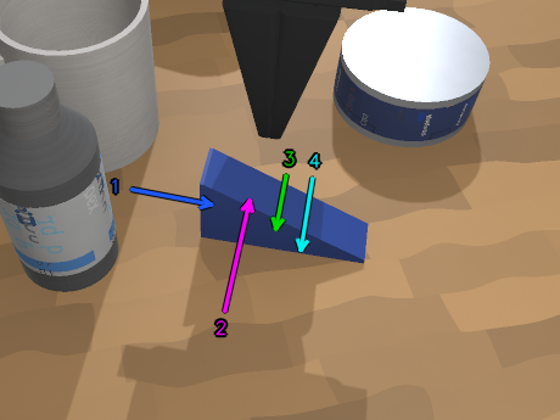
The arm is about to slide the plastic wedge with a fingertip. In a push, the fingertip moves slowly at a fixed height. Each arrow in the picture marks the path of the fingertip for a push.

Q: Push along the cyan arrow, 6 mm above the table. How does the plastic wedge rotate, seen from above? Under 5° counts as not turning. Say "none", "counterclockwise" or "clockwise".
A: clockwise
